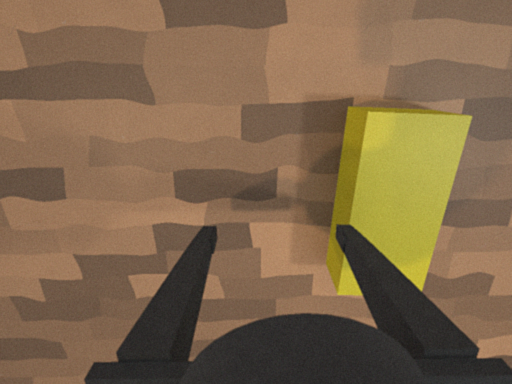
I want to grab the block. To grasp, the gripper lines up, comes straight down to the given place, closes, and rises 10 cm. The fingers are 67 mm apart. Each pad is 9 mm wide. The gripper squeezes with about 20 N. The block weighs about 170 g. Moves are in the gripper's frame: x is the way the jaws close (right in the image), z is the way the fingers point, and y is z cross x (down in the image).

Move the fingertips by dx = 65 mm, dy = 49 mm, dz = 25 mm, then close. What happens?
It's held firmly, and lifts cleanly.
